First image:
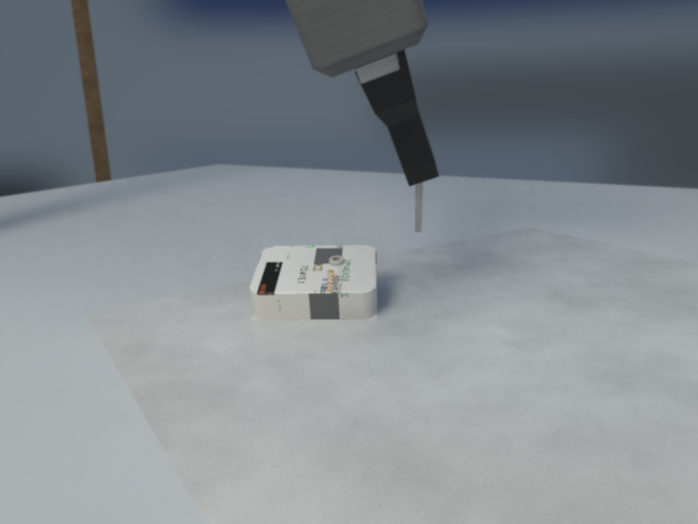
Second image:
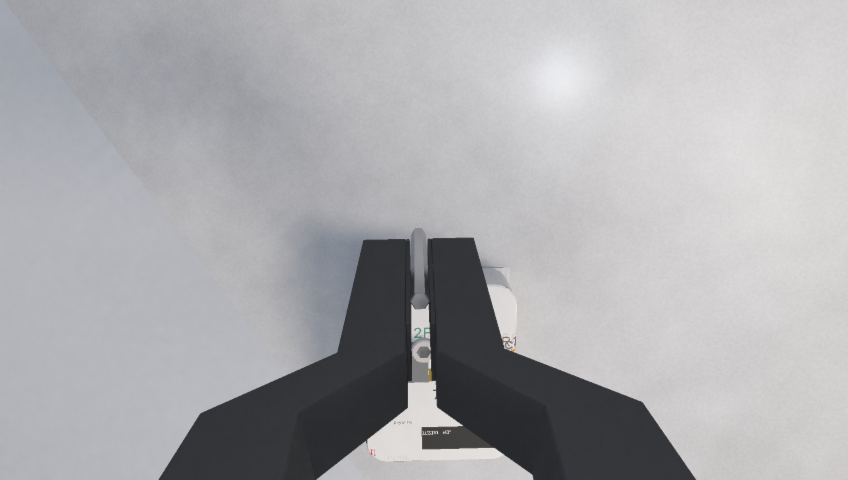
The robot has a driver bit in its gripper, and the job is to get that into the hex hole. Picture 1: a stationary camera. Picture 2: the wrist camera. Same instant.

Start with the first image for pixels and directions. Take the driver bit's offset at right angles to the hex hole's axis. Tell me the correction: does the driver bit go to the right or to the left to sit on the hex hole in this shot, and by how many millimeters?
To the left, 41.1 millimeters
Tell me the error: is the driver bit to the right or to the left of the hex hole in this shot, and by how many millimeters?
To the right, 41.1 millimeters
